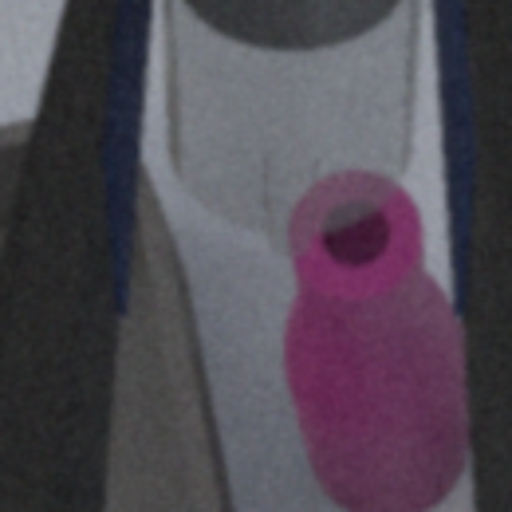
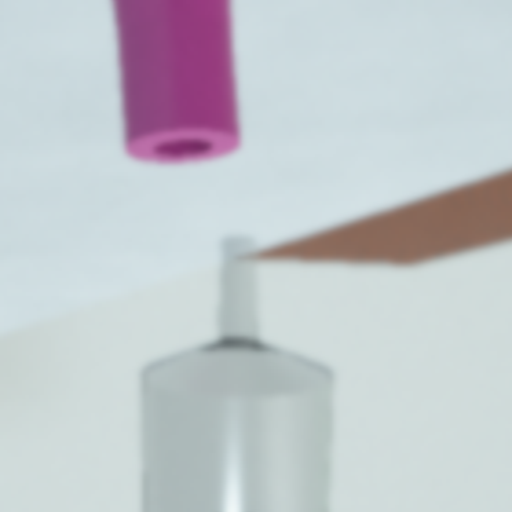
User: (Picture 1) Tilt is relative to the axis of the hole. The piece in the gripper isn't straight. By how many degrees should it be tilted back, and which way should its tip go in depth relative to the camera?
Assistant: 17°, tip away from the camera
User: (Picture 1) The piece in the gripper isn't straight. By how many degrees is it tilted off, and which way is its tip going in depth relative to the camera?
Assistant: 17°, tip toward the camera
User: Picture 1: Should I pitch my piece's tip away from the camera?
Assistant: Yes.
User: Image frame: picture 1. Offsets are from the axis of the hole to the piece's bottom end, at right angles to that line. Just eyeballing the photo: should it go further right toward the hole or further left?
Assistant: It should go further right.
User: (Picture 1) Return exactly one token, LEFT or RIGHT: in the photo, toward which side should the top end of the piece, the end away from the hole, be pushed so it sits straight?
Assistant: LEFT
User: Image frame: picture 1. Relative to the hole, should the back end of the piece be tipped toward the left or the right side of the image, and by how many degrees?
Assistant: Toward the left side, 8 degrees
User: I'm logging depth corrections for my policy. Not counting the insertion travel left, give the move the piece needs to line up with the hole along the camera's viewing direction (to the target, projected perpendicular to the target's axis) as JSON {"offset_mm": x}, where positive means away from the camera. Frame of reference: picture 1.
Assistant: {"offset_mm": 3.4}
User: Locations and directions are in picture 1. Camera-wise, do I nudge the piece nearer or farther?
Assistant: farther
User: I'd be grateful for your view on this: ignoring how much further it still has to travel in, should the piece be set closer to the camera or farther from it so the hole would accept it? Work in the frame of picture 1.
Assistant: farther
